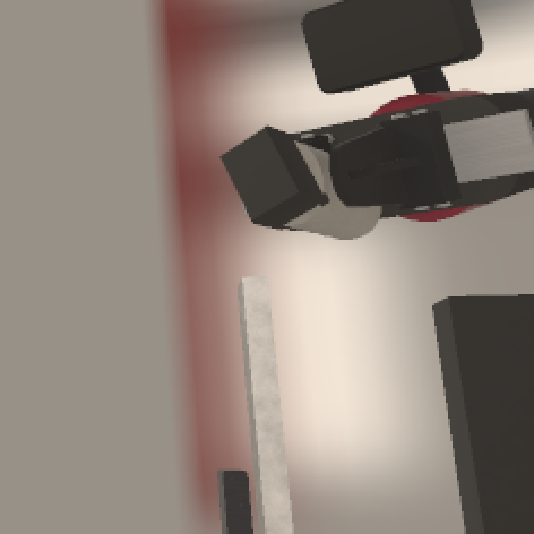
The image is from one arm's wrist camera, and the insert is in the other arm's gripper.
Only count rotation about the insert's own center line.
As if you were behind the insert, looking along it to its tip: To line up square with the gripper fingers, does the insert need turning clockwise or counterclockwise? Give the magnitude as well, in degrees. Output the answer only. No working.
Counterclockwise, 21 degrees
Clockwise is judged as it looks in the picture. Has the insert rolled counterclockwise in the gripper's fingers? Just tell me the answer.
Yes
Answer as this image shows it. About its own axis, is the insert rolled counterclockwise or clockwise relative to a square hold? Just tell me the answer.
Counterclockwise
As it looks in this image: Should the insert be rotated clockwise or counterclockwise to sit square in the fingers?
Clockwise
